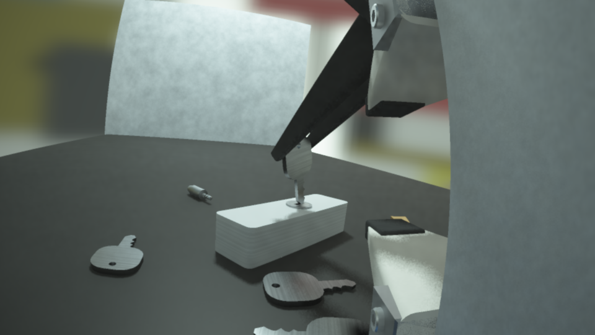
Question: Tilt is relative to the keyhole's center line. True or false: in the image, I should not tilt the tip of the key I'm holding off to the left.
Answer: False
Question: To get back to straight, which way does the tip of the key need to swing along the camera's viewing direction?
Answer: Toward the camera
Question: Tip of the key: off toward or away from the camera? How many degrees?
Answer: Away, 9°
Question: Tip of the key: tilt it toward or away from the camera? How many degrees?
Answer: Toward, 9°
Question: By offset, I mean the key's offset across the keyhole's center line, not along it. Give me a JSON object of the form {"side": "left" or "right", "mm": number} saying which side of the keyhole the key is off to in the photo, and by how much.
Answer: {"side": "right", "mm": 1.3}
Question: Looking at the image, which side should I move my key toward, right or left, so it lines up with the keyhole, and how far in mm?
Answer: Left, 1.3 mm
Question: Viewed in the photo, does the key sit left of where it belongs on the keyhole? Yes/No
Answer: No
